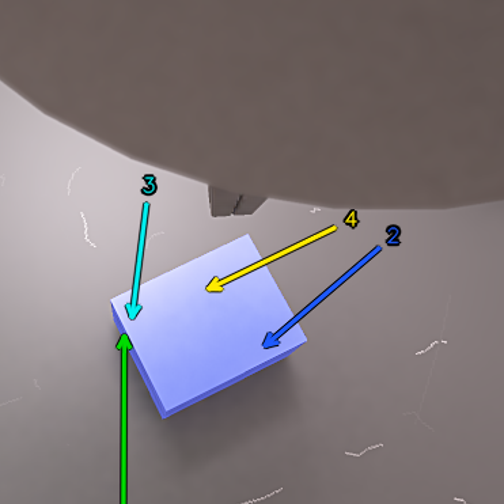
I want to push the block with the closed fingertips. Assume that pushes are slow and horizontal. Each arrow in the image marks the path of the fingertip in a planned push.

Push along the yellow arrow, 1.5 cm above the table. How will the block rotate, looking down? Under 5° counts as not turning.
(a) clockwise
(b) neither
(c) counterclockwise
c
